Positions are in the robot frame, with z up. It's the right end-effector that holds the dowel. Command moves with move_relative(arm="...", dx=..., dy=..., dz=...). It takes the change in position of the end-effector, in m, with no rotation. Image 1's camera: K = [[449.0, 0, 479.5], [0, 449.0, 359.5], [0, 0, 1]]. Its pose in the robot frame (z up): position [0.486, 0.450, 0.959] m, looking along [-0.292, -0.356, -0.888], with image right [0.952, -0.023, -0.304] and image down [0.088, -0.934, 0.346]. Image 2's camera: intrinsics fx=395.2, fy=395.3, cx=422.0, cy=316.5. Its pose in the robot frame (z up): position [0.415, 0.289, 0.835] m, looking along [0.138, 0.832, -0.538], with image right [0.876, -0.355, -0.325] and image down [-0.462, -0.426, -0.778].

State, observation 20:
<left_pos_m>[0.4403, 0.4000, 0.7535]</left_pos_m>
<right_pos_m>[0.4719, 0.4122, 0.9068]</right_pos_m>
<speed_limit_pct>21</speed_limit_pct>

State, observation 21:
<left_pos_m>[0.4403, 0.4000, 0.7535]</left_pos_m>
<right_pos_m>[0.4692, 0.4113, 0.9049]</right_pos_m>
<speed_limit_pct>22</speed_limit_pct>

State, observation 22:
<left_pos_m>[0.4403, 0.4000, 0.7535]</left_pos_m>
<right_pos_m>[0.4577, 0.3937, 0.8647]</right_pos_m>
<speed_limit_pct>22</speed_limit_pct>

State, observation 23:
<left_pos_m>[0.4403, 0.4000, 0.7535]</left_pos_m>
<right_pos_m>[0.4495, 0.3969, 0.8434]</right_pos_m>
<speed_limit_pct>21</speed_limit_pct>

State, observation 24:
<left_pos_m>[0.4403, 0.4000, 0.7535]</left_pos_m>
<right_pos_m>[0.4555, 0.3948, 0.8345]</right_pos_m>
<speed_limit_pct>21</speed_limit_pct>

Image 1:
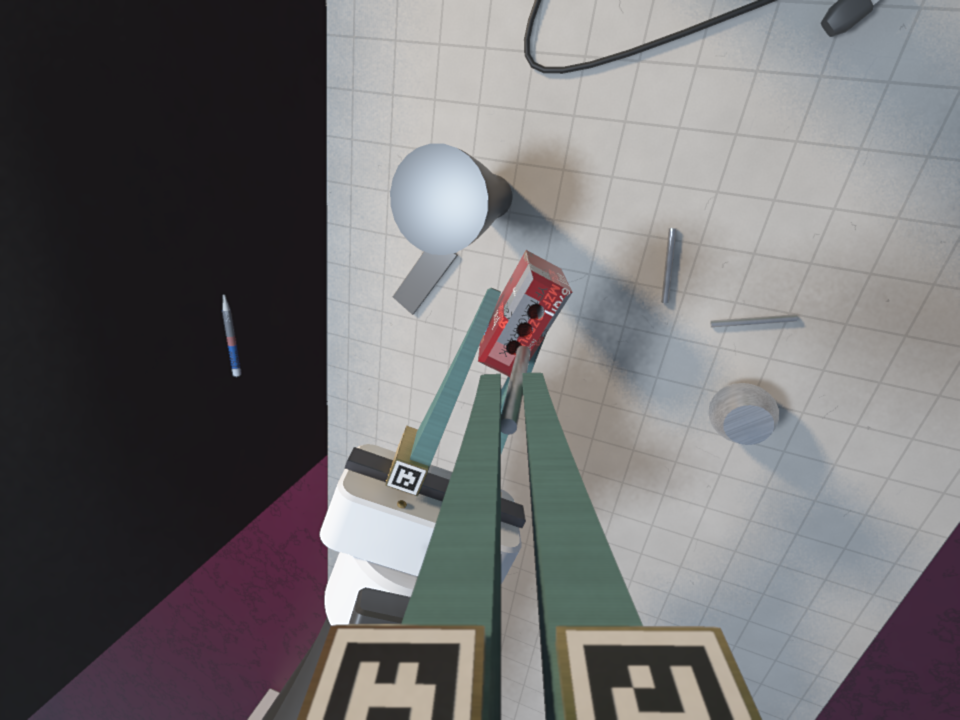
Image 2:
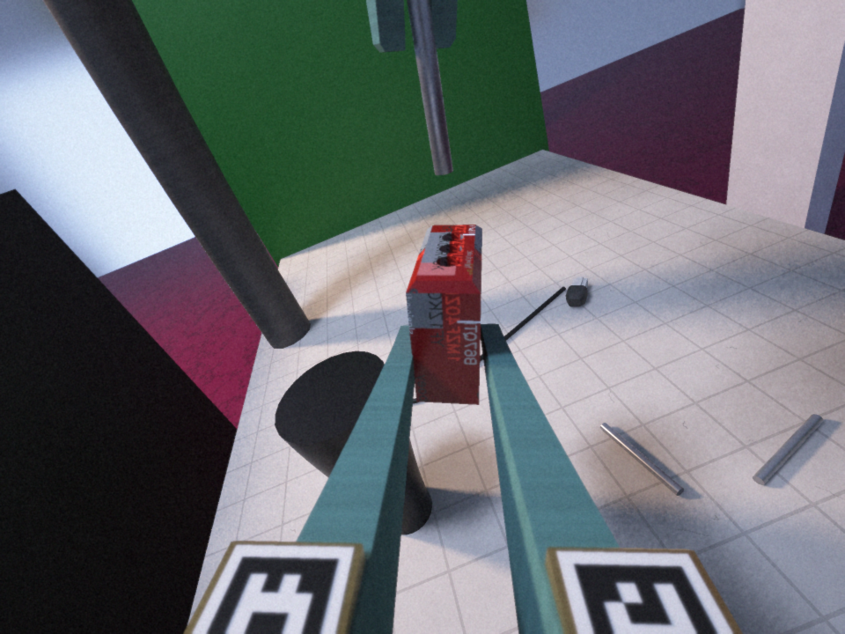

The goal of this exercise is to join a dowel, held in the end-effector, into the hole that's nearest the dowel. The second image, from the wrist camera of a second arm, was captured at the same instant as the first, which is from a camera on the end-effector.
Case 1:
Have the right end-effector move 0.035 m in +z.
move_relative(arm="right", dx=0.0000, dy=0.0000, dz=0.0350)
